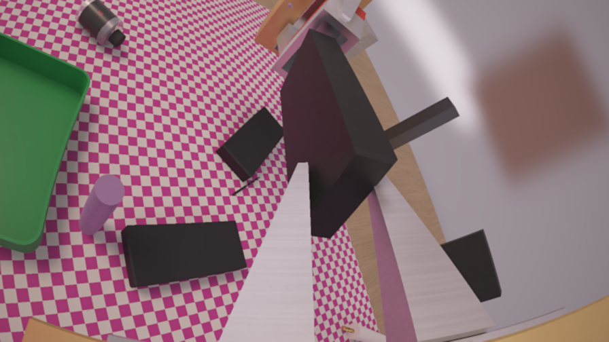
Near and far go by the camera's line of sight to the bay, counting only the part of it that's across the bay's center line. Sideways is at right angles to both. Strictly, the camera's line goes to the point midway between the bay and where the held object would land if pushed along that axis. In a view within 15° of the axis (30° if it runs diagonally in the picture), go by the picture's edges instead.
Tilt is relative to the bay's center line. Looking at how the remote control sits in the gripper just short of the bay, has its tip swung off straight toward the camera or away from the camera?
Its tip has swung 11° away from the camera.

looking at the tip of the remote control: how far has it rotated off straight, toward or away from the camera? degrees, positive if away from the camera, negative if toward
+11°

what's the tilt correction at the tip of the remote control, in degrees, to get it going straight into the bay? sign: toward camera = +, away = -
+11°

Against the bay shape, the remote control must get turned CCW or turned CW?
CW

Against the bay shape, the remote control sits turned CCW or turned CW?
CCW

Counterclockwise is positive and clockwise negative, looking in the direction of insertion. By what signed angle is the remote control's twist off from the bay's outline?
+13°

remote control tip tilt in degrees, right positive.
-17

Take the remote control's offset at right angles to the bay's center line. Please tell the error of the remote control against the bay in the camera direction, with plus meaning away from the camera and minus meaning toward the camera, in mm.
+3.1 mm

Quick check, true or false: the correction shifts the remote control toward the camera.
True

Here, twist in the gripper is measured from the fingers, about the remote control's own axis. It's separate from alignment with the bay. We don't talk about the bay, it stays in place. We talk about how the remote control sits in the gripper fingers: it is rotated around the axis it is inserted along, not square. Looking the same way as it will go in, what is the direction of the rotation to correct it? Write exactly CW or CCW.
CCW

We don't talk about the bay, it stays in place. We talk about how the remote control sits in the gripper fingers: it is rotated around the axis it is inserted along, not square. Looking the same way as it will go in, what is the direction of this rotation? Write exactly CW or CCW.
CW
